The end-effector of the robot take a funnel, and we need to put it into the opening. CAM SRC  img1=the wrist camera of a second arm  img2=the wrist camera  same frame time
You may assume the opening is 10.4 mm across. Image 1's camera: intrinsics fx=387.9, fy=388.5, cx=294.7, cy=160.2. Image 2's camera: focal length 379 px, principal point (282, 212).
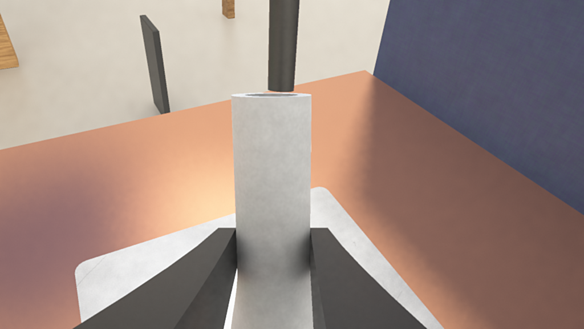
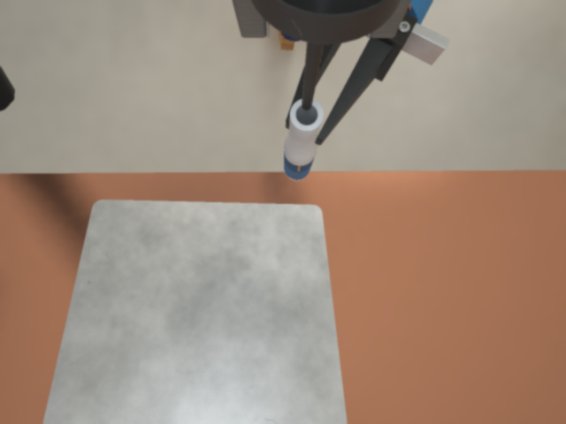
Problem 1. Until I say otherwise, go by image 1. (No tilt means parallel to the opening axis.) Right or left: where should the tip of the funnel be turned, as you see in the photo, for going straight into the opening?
right
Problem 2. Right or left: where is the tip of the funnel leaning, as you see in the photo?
left
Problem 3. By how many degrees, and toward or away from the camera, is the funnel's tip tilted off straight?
6.5 degrees, away from the camera.
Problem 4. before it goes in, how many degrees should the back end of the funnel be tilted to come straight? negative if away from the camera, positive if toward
-6.5°
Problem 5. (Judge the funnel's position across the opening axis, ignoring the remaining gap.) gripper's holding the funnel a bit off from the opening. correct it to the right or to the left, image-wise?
to the left
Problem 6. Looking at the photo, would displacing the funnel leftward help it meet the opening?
Yes
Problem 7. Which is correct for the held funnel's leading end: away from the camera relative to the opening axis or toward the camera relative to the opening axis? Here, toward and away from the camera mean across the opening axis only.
toward
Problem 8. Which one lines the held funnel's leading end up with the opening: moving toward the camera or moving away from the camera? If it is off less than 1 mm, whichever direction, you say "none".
away
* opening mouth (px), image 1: (271, 94)
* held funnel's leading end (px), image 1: (280, 89)
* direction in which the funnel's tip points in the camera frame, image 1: [-0.05, 0.94, 0.33]
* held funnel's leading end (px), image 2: (306, 105)
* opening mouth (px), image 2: (306, 114)
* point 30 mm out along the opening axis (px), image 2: (311, 88)
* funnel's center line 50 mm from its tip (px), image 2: (316, 34)
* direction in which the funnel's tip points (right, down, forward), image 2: [-0.01, 0.20, 0.98]
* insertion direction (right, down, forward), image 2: [0.00, 0.08, 1.00]
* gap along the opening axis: 1 mm
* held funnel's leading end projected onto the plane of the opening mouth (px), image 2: (306, 106)
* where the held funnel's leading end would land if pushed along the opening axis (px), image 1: (280, 95)
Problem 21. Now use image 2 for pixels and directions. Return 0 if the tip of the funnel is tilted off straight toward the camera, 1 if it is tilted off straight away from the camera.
0
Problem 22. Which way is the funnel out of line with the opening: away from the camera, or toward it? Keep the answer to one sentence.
It is out of line away from the camera.
